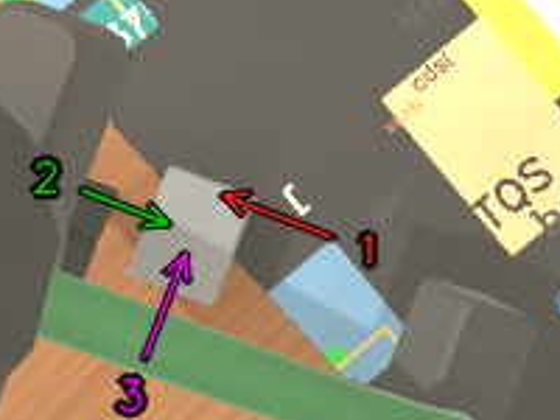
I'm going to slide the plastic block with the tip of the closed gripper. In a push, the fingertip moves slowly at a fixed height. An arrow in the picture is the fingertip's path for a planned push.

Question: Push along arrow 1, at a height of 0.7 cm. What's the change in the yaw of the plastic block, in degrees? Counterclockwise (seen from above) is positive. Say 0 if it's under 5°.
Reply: 26
